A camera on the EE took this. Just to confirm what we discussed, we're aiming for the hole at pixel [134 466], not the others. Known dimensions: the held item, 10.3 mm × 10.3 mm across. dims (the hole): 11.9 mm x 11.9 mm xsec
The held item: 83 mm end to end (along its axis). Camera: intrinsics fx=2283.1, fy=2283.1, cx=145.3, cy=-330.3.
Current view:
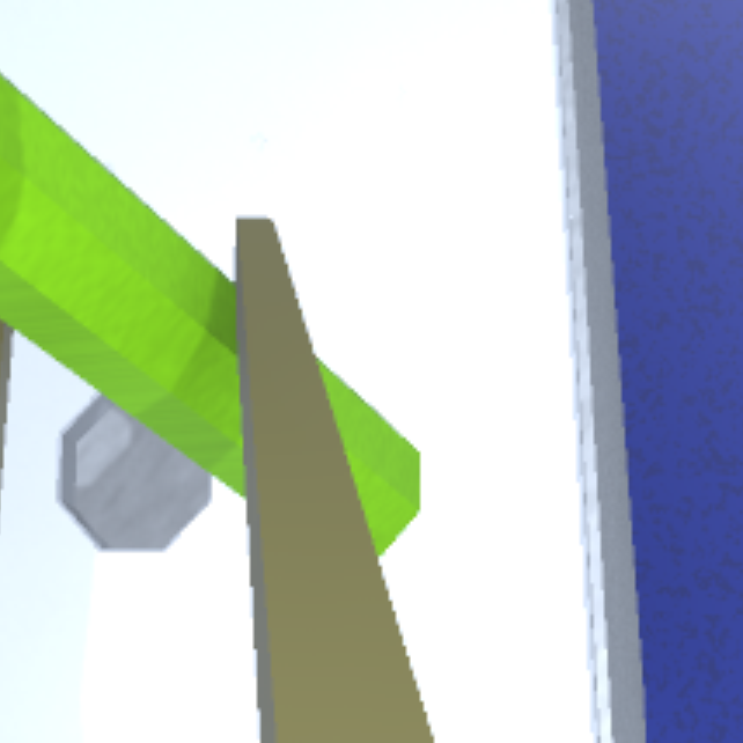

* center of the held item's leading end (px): (354, 486)
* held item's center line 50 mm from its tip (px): (45, 233)
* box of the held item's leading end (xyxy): [290, 416, 420, 559]
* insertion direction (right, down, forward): [0.22, 0.44, 0.87]

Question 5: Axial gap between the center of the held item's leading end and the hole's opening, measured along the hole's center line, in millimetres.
Unclear from nearly end-on: probably 0 to 11 mm. A side view would settle it.
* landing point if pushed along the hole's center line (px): (361, 492)
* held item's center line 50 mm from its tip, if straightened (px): (232, 368)

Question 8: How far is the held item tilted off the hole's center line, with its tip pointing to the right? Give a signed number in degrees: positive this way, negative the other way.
13

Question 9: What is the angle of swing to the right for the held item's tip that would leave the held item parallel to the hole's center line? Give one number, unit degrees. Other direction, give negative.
-13

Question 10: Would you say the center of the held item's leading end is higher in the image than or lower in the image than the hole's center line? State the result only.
lower

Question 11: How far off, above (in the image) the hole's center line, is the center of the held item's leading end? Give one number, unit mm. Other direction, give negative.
-2.4

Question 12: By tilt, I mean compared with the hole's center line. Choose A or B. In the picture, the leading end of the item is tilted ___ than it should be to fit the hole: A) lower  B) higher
A

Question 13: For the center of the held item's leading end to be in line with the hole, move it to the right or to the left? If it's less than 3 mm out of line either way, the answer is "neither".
left
